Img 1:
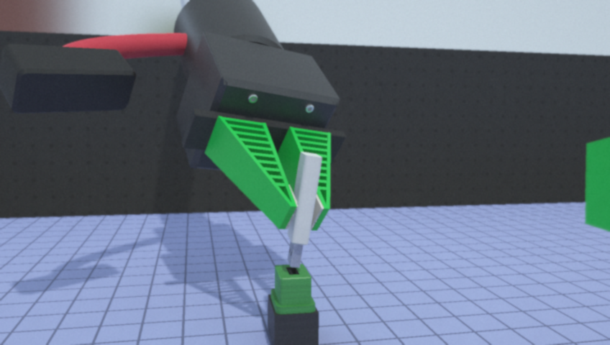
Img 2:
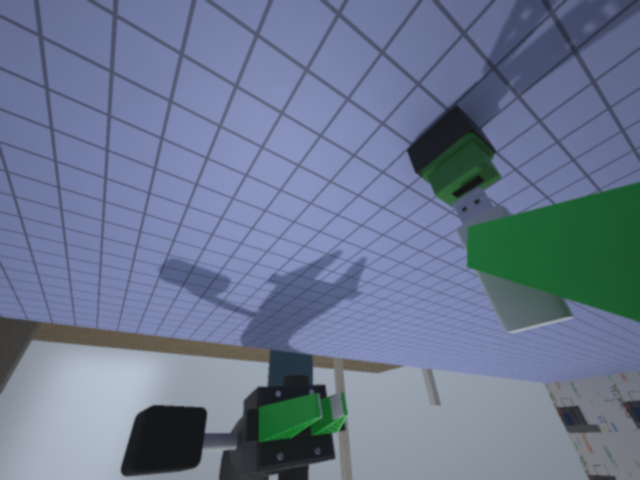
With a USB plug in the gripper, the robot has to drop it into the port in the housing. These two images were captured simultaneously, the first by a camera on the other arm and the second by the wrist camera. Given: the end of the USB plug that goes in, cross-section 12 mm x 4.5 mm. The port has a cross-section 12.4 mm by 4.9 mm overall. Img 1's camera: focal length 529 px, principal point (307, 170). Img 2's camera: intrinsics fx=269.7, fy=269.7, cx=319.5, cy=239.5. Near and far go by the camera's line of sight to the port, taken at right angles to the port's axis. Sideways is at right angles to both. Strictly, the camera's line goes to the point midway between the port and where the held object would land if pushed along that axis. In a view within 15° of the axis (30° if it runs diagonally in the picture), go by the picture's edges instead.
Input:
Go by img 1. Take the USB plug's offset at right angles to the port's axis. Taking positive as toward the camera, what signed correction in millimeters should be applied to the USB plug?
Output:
-1.7 mm

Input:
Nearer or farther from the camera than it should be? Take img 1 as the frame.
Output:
nearer

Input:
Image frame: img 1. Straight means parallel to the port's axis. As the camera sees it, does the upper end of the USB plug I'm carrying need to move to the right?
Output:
No
